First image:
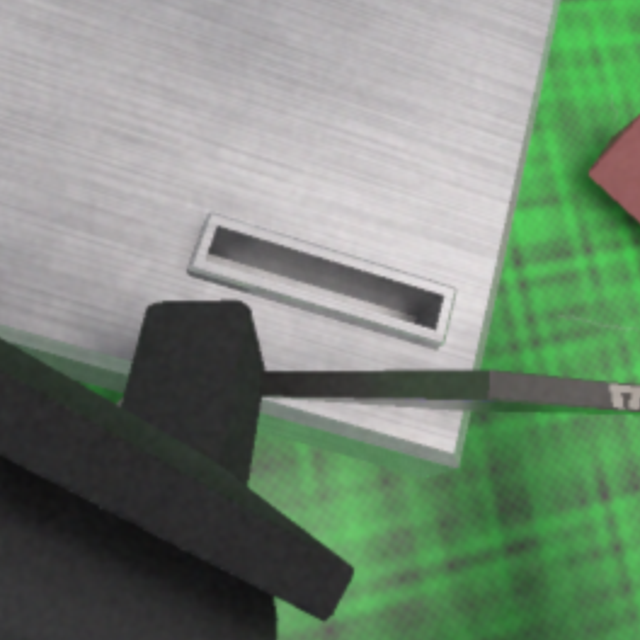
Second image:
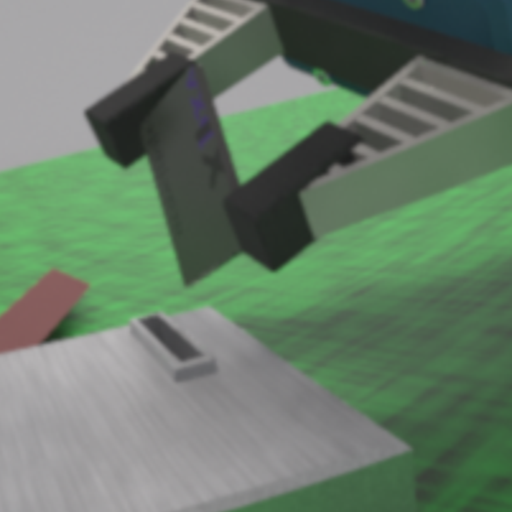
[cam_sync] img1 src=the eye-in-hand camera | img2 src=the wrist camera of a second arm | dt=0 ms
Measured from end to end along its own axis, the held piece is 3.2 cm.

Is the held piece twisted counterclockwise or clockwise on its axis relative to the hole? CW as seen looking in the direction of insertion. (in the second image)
Counterclockwise
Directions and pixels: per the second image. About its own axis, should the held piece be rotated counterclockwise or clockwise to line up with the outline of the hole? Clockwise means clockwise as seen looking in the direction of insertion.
Clockwise
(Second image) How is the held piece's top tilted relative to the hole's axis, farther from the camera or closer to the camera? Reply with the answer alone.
Farther
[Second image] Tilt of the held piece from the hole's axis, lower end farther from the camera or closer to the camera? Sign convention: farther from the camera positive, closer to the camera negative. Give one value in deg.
-26
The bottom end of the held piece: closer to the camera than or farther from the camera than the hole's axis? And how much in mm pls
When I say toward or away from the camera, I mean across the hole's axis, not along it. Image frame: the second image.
Farther, 7.6 mm
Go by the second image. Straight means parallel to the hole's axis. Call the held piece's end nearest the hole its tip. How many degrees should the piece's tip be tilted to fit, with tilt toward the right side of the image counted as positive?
-7°
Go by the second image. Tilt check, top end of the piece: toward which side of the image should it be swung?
Right
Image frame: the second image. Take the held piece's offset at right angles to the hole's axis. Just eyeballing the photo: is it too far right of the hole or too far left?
It's too far right.
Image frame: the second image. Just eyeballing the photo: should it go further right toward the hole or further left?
It should go further left.
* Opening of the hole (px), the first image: (327, 278)
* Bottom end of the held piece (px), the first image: (353, 392)
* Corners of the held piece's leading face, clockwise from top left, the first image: (248, 371), (447, 388), (446, 410), (245, 396)
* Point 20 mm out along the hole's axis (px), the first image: (367, 232)
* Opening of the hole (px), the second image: (168, 336)
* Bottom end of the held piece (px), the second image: (219, 266)
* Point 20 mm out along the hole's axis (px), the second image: (148, 216)
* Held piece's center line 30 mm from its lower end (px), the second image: (171, 106)
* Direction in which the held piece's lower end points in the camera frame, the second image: [0.26, 0.91, -0.34]
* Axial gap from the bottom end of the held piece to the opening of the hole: 8.2 mm
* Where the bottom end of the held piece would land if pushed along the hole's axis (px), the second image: (226, 312)
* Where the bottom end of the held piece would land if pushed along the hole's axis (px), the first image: (337, 402)
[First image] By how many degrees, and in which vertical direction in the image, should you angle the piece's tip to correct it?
6° down
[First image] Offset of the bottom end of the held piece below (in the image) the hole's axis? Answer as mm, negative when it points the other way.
+12.5
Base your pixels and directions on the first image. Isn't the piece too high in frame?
No
